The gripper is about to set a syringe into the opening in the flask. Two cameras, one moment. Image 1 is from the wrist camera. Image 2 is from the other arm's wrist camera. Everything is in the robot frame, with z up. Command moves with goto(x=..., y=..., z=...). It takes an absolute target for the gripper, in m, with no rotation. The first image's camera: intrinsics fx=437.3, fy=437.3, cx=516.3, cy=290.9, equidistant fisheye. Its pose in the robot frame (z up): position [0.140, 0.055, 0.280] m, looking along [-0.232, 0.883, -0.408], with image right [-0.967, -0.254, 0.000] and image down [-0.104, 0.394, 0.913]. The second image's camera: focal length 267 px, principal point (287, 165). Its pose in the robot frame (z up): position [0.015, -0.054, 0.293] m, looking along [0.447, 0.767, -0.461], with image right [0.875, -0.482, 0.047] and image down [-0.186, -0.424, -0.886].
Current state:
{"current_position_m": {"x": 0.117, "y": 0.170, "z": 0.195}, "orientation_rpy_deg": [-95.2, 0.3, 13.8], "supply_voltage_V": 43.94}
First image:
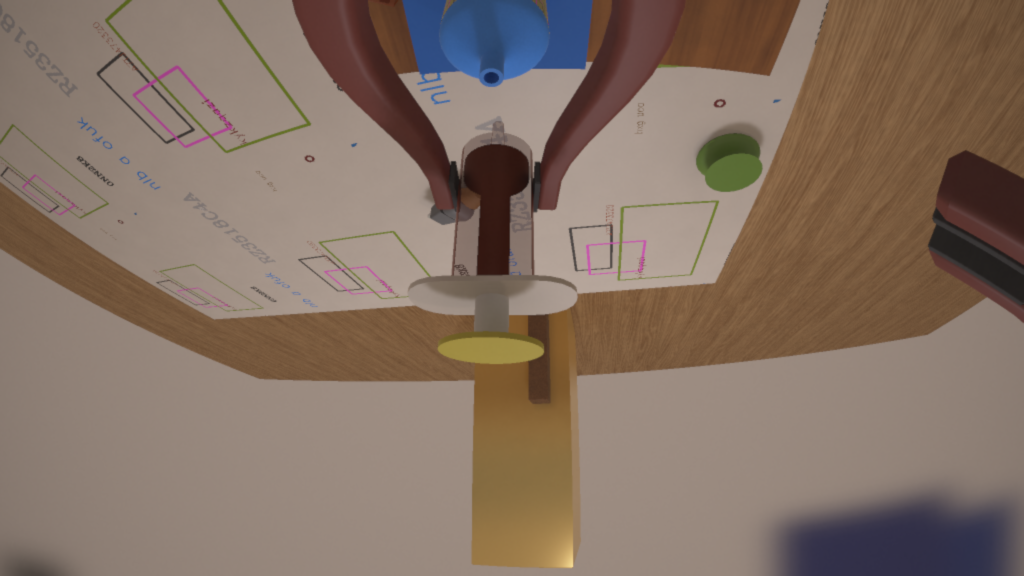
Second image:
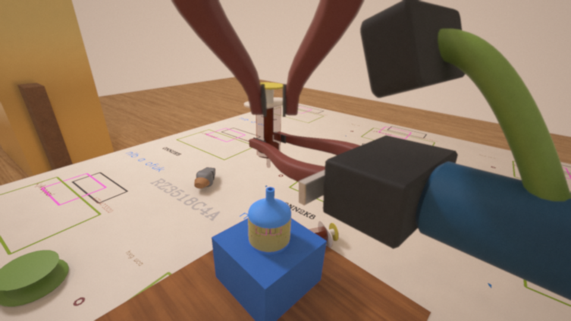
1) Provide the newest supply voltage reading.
43.94 V
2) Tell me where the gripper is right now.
{"x": 0.117, "y": 0.170, "z": 0.195}
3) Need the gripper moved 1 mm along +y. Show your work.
Now at {"x": 0.117, "y": 0.170, "z": 0.195}
Move by {"x": 0.000, "y": 0.001, "z": 0.000}
x: 0.117 + 0.000 = 0.117
y: 0.170 + 0.001 = 0.171
z: 0.195 + 0.000 = 0.195
So: goto(x=0.117, y=0.171, z=0.195)
